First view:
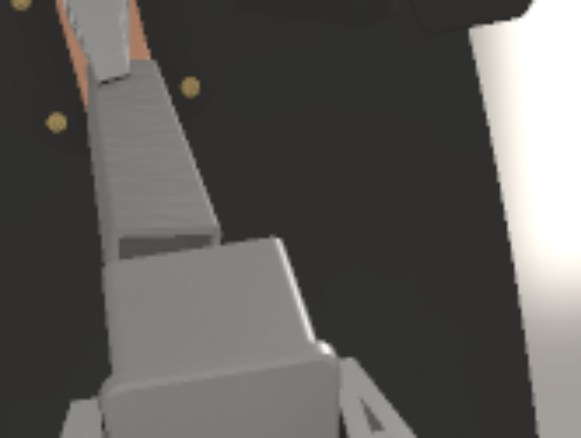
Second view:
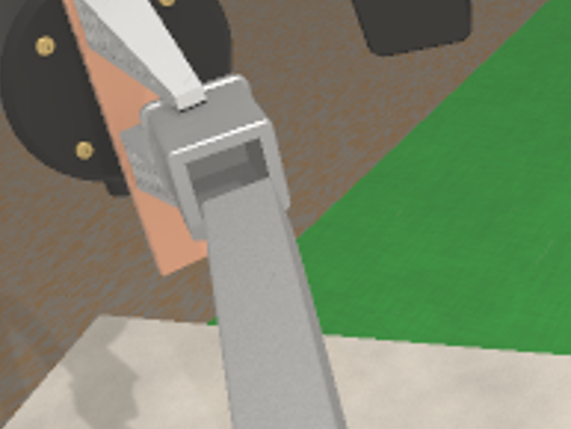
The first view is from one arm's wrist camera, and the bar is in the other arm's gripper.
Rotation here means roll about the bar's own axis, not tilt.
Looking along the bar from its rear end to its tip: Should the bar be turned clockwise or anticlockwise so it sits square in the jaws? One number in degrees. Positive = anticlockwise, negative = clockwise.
-14
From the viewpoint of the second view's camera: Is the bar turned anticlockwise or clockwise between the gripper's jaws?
anticlockwise
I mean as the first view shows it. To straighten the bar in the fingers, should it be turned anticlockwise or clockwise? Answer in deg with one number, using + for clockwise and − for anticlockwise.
-14
